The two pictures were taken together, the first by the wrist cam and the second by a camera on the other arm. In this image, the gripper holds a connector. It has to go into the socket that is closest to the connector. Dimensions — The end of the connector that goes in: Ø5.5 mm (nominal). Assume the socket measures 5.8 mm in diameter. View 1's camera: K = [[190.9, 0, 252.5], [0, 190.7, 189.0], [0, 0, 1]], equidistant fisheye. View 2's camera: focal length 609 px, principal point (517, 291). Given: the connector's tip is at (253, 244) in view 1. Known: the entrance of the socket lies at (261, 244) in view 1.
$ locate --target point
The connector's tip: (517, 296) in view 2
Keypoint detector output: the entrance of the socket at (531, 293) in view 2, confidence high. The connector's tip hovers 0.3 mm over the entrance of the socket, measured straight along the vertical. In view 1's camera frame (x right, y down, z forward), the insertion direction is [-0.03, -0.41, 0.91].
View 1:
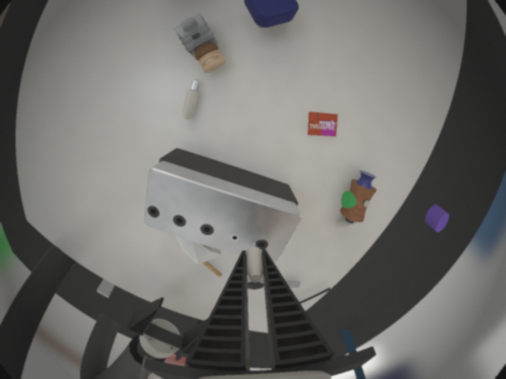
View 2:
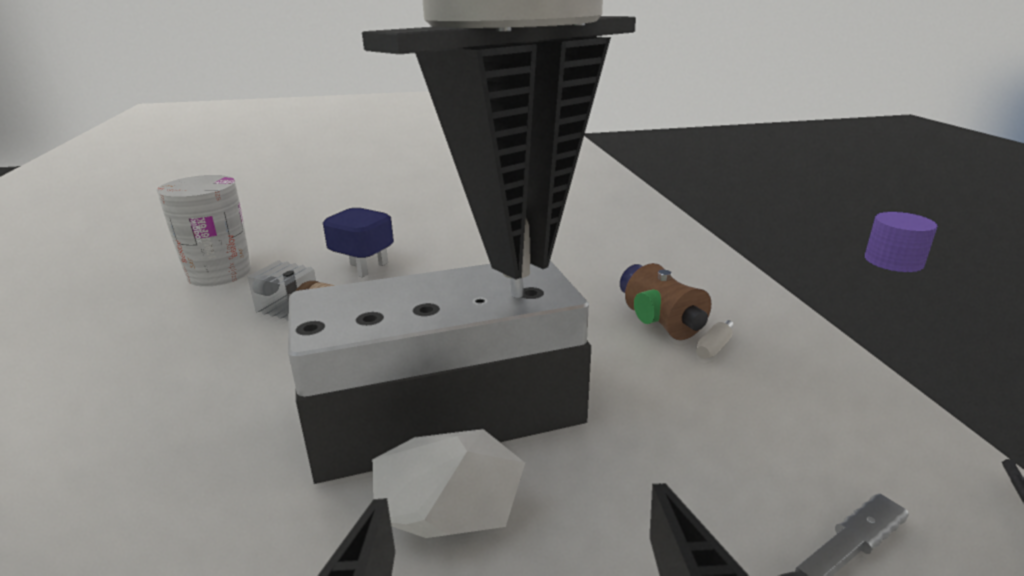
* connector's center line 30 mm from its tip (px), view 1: (255, 269)
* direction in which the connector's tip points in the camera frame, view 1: [-0.04, -0.36, 0.93]
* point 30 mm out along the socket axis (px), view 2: (531, 229)
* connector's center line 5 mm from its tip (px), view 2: (517, 286)
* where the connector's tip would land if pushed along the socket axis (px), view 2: (517, 296)
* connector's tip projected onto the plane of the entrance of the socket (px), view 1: (253, 244)

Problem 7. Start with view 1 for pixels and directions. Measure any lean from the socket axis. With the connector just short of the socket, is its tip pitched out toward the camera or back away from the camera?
Back away from the camera

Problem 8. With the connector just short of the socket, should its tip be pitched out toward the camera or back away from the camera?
Out toward the camera

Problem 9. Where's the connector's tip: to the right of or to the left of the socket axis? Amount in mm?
left, 7 mm

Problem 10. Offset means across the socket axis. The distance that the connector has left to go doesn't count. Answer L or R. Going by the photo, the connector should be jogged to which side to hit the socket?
R

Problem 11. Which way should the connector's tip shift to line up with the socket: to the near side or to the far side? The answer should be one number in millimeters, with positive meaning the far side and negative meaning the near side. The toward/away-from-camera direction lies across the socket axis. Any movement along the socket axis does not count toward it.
+1

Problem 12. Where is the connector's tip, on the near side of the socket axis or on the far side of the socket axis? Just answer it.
near side

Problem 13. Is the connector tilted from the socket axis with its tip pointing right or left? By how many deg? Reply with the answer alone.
left, 1°

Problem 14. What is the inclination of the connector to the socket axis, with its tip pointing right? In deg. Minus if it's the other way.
-1

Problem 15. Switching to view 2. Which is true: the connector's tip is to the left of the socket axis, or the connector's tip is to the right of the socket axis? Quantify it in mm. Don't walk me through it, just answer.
left, 6 mm

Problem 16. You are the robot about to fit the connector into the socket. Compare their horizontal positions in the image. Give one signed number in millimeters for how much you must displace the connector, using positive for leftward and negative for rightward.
-6 mm
